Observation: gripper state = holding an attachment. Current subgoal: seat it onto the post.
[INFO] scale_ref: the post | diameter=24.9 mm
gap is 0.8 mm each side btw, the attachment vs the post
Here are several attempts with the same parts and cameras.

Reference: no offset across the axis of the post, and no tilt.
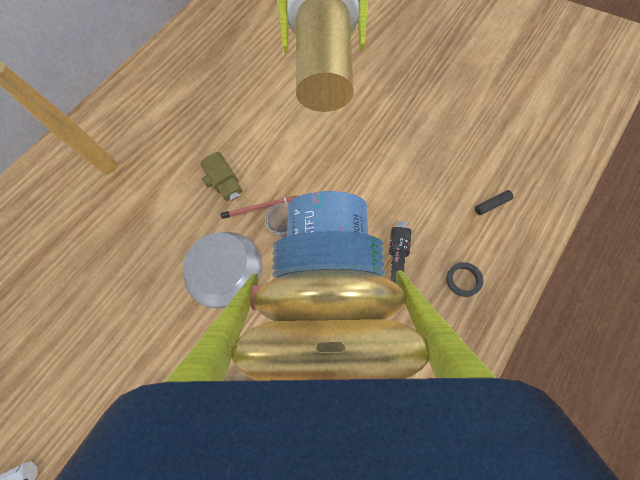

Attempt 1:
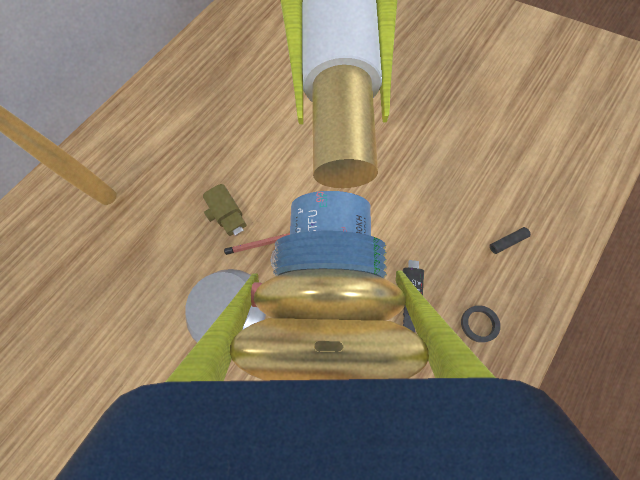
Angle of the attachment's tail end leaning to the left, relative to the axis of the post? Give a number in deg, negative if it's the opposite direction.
2
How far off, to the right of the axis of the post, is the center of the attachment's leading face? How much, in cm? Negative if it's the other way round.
-0.60
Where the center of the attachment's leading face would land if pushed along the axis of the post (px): (330, 180)
